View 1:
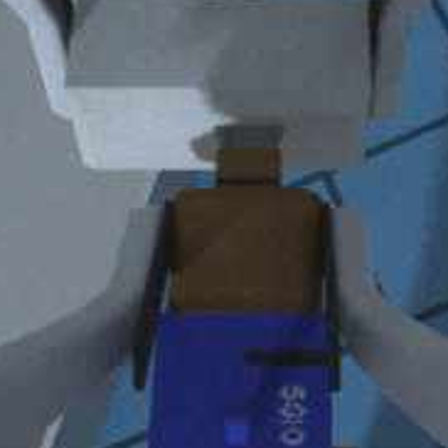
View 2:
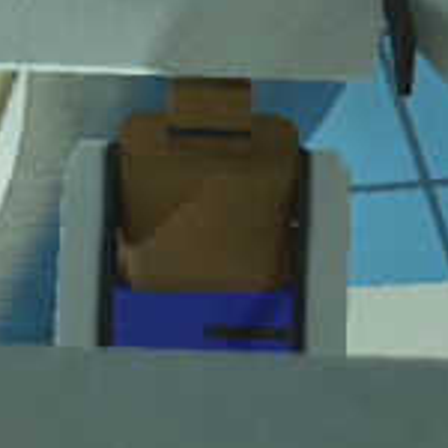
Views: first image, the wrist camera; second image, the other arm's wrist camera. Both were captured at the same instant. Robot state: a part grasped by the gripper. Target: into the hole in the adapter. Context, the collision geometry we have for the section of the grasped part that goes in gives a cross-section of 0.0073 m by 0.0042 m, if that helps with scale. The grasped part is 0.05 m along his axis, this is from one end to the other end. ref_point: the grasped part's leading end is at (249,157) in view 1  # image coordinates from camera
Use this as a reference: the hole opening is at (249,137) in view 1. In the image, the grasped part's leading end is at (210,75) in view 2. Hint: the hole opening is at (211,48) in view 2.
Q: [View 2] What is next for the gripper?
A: It's lined up and straight, so guide it straight in.
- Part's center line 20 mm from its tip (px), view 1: (245,317)
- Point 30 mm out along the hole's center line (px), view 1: (243,383)
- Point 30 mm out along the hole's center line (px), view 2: (202,314)
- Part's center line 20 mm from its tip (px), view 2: (204,255)
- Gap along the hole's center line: 2.8 mm
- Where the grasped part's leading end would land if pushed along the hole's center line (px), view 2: (211,48)
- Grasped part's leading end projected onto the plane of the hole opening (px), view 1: (249,137)
